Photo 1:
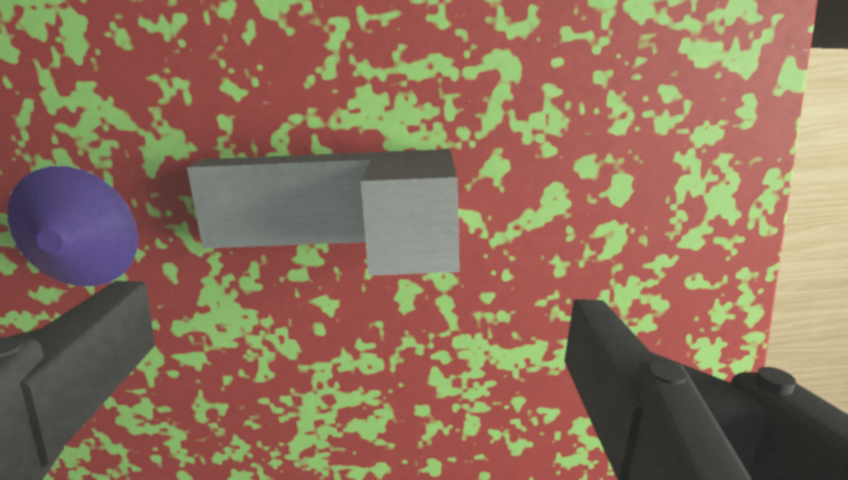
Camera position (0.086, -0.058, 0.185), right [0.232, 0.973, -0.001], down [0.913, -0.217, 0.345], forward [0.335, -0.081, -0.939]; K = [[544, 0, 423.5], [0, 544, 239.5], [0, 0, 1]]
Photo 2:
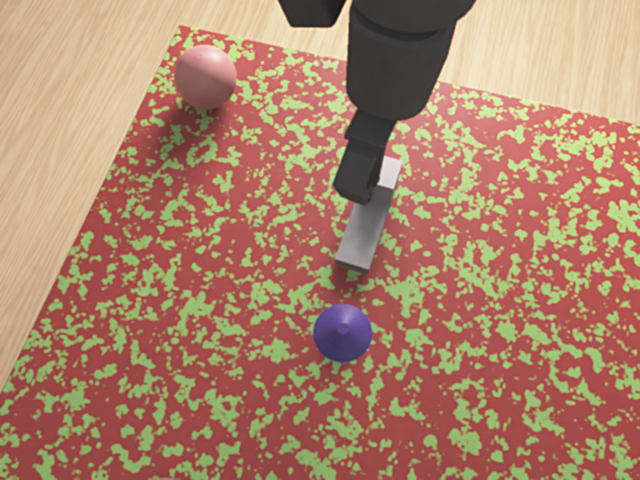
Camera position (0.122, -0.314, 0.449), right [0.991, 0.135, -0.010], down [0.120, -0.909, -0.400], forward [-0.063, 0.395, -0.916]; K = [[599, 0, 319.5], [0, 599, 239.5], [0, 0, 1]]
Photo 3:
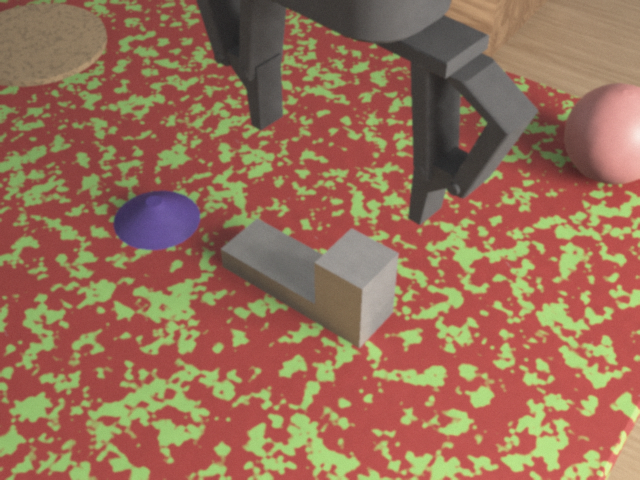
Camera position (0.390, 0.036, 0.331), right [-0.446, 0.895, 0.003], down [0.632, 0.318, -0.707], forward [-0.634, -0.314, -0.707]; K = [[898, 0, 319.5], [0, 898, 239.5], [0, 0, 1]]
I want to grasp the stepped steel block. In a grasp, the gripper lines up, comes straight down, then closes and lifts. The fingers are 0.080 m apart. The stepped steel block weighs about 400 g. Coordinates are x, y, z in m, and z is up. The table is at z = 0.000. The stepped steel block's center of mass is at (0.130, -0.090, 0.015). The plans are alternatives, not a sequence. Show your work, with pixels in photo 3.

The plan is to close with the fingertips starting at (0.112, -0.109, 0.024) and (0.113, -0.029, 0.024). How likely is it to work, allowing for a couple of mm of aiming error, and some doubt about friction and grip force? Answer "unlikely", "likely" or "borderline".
Open fingertips: (306, 229) and (459, 286)
Their height above the table: 0.024 m
Way in: clear.
The fingers overlap it by 0.017 m from their tips.
They only catch its edge, so the first finger pushes it aside.
Answer: unlikely

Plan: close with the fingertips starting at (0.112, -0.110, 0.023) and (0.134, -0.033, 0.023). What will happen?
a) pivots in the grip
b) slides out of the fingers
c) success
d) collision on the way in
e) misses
Open fingertips: (303, 230) and (434, 315)
Their height above the table: 0.023 m
Way in: clear.
The fingers overlap it by 0.018 m from their tips.
Width at the pads: 0.026 m
Once gripped, the pads press on it head-on.
Weight: about 400 g
Center of mass: (324, 279), 0.022 m horizontally from the middle of where it's gripped
The pads can hold that.
Answer: c

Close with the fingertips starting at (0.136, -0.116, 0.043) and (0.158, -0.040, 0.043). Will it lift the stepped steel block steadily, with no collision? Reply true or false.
Open fingertips: (266, 227) and (403, 318)
Their height above the table: 0.043 m
Way in: clear.
Between the pads: nothing. They close 0.002 m short of it.
Answer: false

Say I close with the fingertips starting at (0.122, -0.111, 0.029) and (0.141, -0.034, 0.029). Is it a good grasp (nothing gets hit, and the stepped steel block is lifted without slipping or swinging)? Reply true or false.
Open fingertips: (292, 233) and (429, 316)
Their height above the table: 0.029 m
Way in: clear.
The fingers overlap it by 0.012 m from their tips.
Width at the pads: 0.026 m
Once gripped, the pads press on it head-on.
Weight: about 400 g
Center of mass: (324, 279), 0.018 m horizontally from the middle of where it's gripped
The pads can hold that.
Answer: true

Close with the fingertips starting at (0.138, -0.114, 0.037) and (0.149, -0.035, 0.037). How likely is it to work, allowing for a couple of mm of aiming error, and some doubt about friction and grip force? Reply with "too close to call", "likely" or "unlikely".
Open fingertips: (271, 241) and (421, 317)
Their height above the table: 0.037 m
Way in: clear.
The fingers overlap it by 0.004 m from their tips.
Width at the pads: 0.026 m
Once gripped, the pads press on it head-on.
Weight: about 400 g
Center of mass: (324, 279), 0.021 m horizontally from the middle of where it's gripped
The pads can hold that.
Answer: likely

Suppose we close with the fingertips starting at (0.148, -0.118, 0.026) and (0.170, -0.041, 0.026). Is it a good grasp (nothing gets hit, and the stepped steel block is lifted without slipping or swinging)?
Open fingertips: (253, 269) and (386, 363)
Their height above the table: 0.026 m
Way in: clear.
Between the pads: nothing. They close 0.005 m to the side of it.
Answer: No
